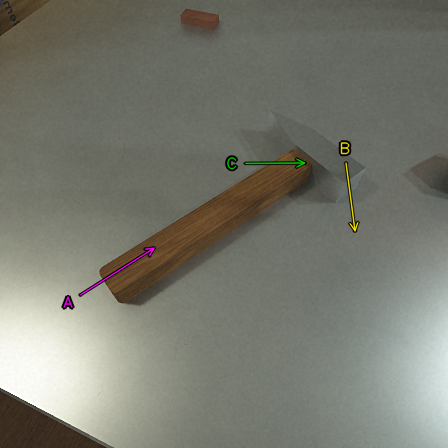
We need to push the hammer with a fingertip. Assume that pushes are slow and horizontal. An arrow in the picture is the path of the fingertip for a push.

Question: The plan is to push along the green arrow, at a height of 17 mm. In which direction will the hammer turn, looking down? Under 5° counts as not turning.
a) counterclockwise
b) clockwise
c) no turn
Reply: a
